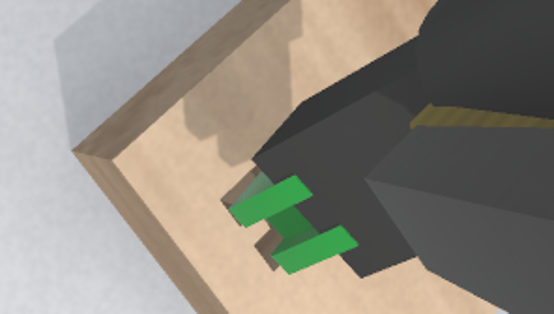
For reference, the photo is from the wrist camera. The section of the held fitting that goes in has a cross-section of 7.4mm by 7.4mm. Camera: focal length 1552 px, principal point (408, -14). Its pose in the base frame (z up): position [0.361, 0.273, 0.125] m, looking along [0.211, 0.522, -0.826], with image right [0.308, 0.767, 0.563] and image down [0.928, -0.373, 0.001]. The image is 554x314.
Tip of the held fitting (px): (281, 213)
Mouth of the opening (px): (280, 202)
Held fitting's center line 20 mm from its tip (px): (423, 144)
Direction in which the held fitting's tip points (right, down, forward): [-0.57, 0.36, 0.74]
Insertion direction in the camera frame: [-0.56, 0.00, 0.83]
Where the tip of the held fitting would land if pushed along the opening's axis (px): (249, 205)
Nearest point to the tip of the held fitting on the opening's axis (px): (313, 210)

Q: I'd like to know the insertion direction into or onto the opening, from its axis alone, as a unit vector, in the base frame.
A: [0.00, 0.00, -1.00]

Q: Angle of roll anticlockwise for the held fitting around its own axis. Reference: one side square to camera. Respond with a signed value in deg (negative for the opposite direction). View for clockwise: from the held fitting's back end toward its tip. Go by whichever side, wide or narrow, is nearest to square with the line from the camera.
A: +21

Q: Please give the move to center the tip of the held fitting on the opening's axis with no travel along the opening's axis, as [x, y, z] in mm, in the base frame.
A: [1.2, 2.8, 0.0]

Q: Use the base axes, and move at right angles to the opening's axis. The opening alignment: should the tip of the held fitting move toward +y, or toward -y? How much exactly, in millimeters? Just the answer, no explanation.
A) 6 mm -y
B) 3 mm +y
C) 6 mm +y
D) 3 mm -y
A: B

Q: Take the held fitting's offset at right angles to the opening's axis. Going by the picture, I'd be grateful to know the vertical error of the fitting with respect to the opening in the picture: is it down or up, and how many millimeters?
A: Down, 1 mm

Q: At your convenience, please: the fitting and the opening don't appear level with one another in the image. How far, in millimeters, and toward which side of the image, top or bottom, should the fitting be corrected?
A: Toward the top, 1 mm

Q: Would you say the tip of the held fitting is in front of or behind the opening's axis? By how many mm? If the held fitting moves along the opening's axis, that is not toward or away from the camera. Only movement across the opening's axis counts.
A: 3 mm in front

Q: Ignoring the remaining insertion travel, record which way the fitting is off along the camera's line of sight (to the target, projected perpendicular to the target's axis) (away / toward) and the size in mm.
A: Toward, 3 mm

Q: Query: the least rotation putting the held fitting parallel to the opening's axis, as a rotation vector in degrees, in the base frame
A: [11, 18, 0]

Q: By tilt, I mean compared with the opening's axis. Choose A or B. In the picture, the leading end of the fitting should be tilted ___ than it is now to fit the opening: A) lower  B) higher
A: B

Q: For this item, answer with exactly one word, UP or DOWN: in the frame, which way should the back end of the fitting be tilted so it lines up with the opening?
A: DOWN

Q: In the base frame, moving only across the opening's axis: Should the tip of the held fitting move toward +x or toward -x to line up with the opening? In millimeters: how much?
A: 1 mm +x
